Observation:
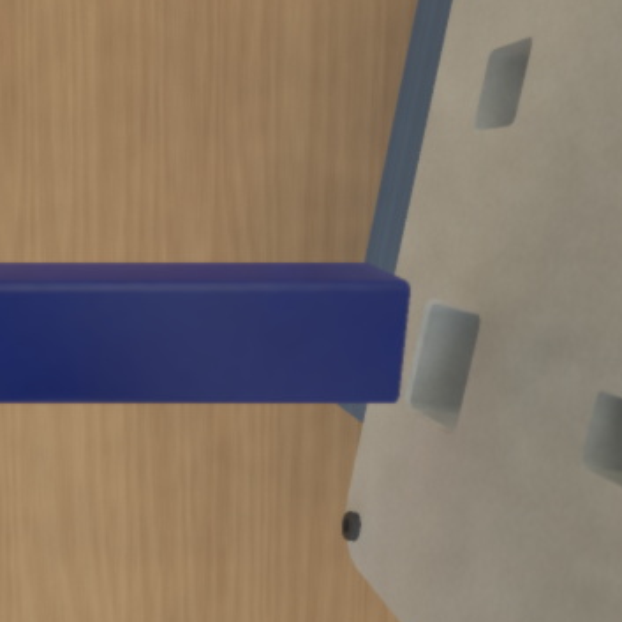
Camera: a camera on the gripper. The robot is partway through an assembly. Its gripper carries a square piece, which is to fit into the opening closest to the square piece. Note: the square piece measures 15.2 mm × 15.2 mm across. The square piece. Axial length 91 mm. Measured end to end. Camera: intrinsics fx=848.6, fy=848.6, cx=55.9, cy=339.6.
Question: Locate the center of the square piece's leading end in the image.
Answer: [382, 330]
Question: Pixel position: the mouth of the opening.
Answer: [439, 363]
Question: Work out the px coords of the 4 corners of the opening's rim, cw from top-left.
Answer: [427, 301], [479, 315], [452, 433], [404, 404]
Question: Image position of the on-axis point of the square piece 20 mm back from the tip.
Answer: [224, 330]
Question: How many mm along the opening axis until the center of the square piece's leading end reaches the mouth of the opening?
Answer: 12.9 mm
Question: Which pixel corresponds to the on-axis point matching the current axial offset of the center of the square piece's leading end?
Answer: [348, 350]
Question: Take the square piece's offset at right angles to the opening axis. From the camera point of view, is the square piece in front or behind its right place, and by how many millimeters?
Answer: In front, 10.4 mm
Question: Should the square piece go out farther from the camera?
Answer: Yes
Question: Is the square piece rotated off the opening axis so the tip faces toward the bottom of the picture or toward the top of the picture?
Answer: up
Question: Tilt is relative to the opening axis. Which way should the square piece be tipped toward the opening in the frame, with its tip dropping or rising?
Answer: dropping
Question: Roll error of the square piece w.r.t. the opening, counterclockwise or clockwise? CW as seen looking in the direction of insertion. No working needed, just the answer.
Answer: clockwise
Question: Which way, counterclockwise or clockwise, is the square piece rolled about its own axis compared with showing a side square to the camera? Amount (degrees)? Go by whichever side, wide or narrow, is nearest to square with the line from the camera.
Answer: 14° clockwise
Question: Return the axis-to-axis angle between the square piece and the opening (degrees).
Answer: 8
